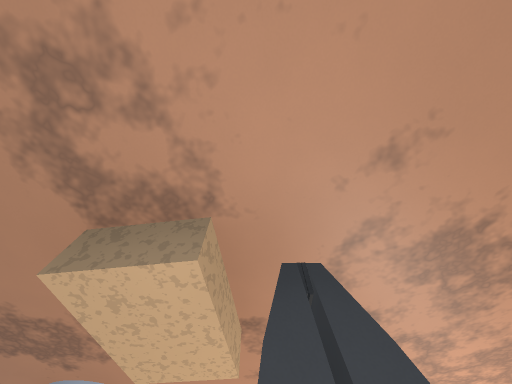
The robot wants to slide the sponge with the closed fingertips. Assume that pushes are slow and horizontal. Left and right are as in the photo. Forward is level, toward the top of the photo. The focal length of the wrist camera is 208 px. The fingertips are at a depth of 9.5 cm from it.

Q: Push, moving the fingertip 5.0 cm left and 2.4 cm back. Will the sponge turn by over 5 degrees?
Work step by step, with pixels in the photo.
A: The push goes from (299, 270) to (195, 303).
In the photo, it goes mostly left.
The center of mass is at (169, 310).
The push's line passes through the center of mass.
Pushing left, through the center of mass, slides it with almost no turn.
Answer: No
